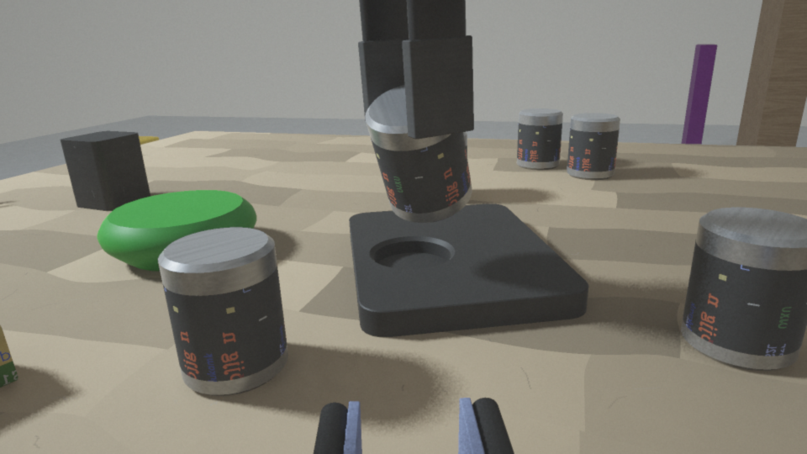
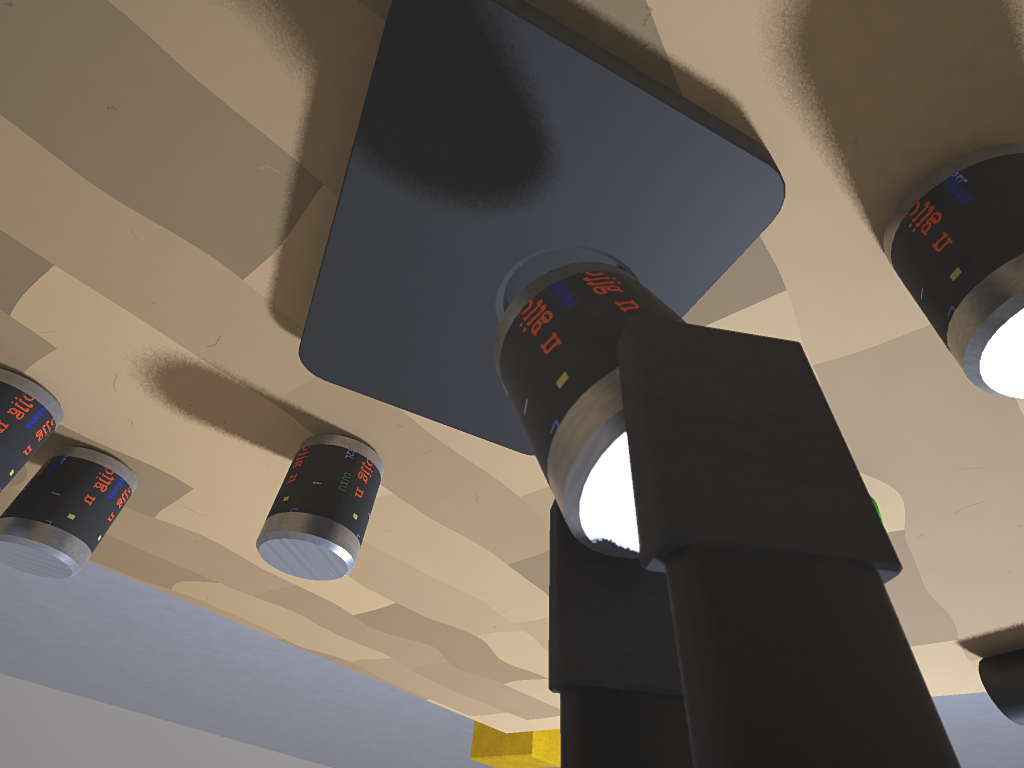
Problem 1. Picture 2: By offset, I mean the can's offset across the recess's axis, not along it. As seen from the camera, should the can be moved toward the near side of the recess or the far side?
far
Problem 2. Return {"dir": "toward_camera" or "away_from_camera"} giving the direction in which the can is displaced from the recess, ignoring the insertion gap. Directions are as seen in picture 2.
{"dir": "toward_camera"}
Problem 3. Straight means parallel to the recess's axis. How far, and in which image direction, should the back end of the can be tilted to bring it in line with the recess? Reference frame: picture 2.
21° to the left
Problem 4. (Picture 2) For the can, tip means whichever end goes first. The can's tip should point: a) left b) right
b
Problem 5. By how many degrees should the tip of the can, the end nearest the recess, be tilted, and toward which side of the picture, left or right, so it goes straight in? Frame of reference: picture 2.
21° to the right
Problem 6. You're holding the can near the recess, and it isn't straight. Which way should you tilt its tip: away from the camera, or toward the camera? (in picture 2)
toward
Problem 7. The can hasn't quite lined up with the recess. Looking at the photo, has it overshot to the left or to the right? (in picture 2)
It has overshot to the right.
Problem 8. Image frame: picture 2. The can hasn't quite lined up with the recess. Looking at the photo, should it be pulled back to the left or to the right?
It should be pulled back to the left.
